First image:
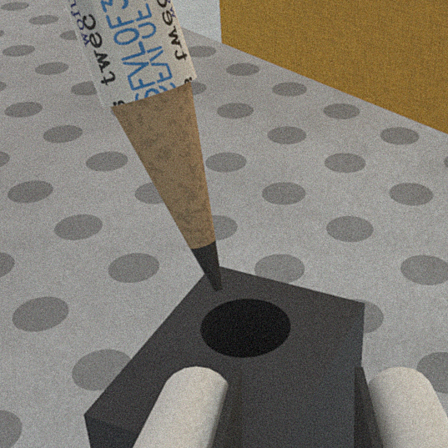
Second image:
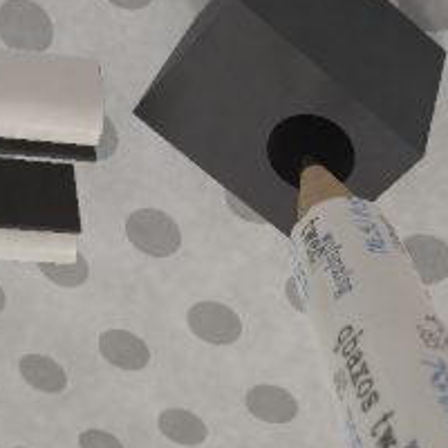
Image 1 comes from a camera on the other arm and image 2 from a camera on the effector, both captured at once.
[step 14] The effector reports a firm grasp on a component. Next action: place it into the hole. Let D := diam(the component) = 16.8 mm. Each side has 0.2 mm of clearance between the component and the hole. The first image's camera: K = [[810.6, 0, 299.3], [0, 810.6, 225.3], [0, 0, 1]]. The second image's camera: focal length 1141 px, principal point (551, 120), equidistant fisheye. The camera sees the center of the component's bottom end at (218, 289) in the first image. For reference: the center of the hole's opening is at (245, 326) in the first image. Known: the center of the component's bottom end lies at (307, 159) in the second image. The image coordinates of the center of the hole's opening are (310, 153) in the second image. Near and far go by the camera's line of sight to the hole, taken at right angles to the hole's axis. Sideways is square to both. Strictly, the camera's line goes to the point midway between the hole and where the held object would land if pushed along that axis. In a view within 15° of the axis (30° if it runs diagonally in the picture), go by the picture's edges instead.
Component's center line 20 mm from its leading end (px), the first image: (183, 188)
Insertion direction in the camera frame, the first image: [0.00, 0.84, 0.55]
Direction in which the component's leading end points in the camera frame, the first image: [0.28, 0.91, 0.29]
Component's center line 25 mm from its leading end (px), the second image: (329, 214)
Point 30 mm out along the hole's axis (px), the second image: (276, 246)
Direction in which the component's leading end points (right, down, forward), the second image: [-0.33, -0.32, 0.89]
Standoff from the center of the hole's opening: 9 mm
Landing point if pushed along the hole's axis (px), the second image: (316, 134)
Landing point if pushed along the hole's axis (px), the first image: (221, 327)

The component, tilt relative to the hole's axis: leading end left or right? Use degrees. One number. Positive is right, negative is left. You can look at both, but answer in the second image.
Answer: -15

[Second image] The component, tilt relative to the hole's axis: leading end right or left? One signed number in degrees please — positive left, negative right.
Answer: 15

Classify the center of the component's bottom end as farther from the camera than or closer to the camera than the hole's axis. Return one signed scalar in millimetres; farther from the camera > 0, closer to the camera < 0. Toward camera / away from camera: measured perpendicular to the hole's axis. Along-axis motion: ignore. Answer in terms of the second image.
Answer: -5

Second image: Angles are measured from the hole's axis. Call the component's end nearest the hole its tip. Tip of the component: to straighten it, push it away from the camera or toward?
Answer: Toward

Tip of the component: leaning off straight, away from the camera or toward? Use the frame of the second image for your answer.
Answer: Away

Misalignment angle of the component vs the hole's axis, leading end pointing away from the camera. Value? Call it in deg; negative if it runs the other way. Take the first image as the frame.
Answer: -17

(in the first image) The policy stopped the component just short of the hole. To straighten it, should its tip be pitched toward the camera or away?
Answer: Its tip should be pitched away from the camera.
